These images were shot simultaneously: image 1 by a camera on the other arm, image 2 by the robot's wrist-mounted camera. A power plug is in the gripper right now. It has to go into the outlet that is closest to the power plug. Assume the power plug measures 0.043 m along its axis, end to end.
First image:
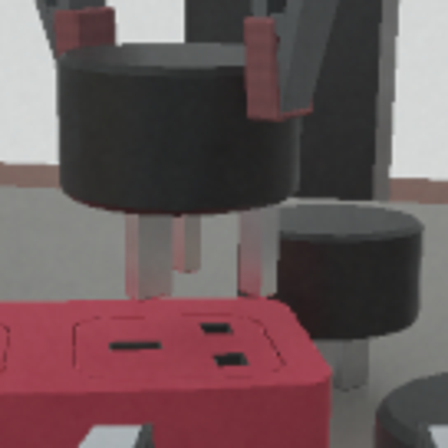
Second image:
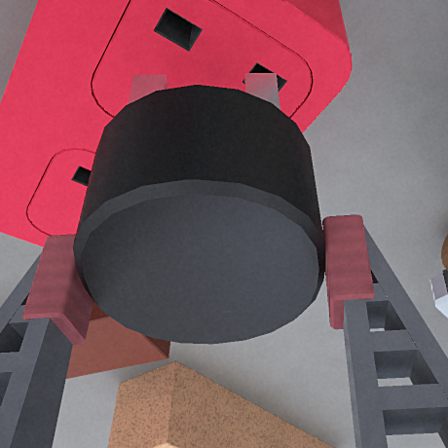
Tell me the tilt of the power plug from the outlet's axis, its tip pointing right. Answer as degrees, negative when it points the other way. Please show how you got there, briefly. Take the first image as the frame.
Tip at (180, 289)
30 mm back along its center line: (180, 128)
If it were straight, that would be at (180, 127)
The difference has a component of 0.6 px right
At about 5.55 px/mm, that's 0.6 / 5.55 = 0.1 mm
Its back end leans asin(0.1 / 30) = 0° that way
So: 0

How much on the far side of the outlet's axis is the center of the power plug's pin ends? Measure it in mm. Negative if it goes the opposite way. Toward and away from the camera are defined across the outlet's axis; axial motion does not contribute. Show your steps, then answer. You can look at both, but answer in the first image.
The first image: tip at (180, 289), outlet at (174, 344)
The second image: tip at (209, 119), outlet at (202, 88)
Let g be the gap along the axis, d the offset away from the first image's camera, and s the offset to the right in the first image
s ≈ 1.3 mm
In the first image it looks 10.4 mm out along the axis: 0.96 g + 0.28 d = 10.4
In the second image it looks 2.5 mm across the axis (right is positive): -0.88 d + 0.48 s = 2.5
Solving: g = 11.5 mm, d = -2.1 mm
So: -2.1

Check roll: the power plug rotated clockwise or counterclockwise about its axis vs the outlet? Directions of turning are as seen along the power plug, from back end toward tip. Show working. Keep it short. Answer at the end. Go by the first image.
Across its tip, its midline runs from (132, 300) to (226, 279)
Matched to the outlet, that would run from (119, 290) to (241, 288)
So it's rolled about 34° counterclockwise
So: counterclockwise

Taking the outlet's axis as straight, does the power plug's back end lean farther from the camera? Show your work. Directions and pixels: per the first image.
If it were straight, the power plug would be seen about 76° from end-on
It's seen about 74° from end-on
Its back end leans 76 - 74 = 2° closer to the camera, so its tip points farther from the camera
So: no

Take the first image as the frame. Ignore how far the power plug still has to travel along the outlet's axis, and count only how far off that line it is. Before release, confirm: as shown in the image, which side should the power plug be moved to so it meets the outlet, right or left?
Left

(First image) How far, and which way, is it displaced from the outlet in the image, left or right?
1.3 mm right
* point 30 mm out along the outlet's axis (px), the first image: (173, 188)
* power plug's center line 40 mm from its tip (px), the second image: (204, 267)
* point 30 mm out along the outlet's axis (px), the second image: (191, 176)
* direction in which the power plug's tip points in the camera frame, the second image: [-0.06, -0.76, 0.64]
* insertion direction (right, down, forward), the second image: [-0.03, -0.75, 0.66]
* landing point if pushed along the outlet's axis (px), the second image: (212, 89)
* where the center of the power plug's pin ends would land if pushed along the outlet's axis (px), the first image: (181, 347)
